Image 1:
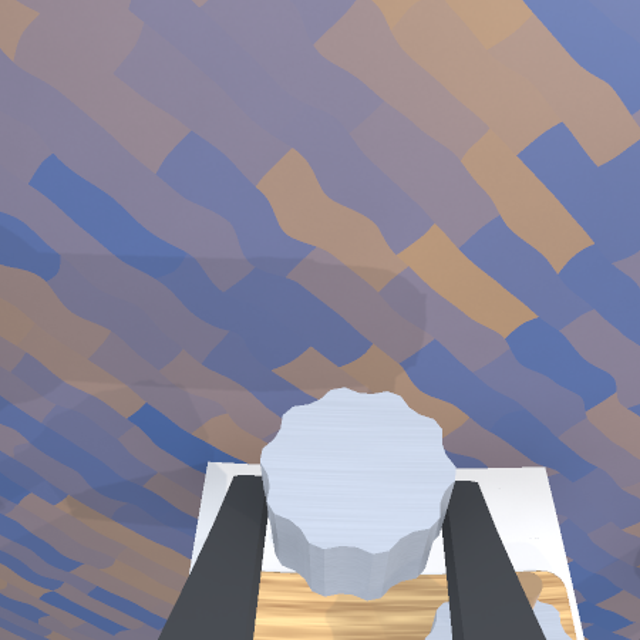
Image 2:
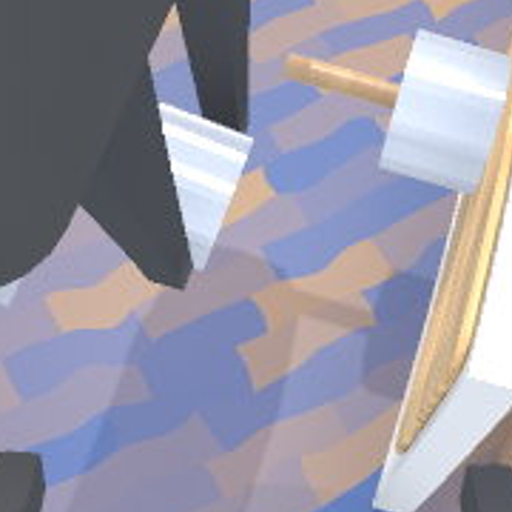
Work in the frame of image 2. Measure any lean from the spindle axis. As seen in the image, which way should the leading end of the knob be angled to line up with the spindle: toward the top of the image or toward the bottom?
top
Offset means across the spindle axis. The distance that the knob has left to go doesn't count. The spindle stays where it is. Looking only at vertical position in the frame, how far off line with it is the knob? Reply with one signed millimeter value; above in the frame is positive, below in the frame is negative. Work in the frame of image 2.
-34 mm
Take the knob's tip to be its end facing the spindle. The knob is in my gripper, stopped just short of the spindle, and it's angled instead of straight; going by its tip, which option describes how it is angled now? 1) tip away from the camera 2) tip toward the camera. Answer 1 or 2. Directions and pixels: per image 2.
1
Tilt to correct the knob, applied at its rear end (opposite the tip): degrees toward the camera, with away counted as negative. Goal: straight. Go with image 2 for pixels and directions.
-9°
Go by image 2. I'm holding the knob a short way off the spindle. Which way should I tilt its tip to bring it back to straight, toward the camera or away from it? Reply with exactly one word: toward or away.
toward
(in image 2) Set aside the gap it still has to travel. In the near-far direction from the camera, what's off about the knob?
It's too near the camera.
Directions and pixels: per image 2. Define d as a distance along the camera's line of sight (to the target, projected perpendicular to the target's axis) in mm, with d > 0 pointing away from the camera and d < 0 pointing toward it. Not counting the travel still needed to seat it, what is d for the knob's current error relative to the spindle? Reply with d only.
-6
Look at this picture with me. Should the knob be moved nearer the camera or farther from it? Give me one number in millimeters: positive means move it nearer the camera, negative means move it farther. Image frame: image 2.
-6 mm
